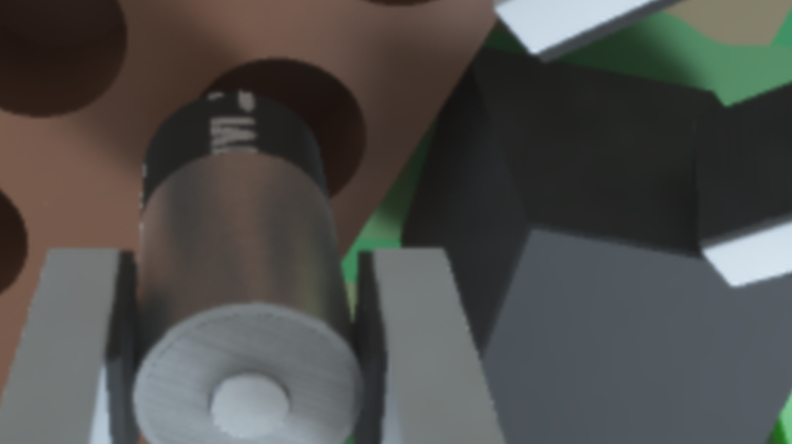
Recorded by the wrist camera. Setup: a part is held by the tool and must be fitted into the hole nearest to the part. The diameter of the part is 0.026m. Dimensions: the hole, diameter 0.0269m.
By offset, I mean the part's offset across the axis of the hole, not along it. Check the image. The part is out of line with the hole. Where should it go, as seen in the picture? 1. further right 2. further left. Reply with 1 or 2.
1
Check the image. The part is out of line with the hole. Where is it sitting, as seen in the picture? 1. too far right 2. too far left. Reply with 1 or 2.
2
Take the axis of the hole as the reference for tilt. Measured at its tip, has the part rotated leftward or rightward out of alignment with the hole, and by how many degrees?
Leftward, 3°
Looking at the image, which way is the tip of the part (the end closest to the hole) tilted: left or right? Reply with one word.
left
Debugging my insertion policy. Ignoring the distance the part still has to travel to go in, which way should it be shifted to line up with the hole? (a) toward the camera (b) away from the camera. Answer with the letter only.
a
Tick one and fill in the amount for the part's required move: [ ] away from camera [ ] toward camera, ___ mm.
Toward camera, 2.2 mm
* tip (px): (232, 169)
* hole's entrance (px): (276, 139)
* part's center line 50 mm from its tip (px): (249, 400)
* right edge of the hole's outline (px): (366, 138)
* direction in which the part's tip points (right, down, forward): [-0.05, -0.47, 0.88]
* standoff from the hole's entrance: 5.0 mm
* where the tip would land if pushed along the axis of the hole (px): (232, 152)
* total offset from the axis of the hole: 6.9 mm
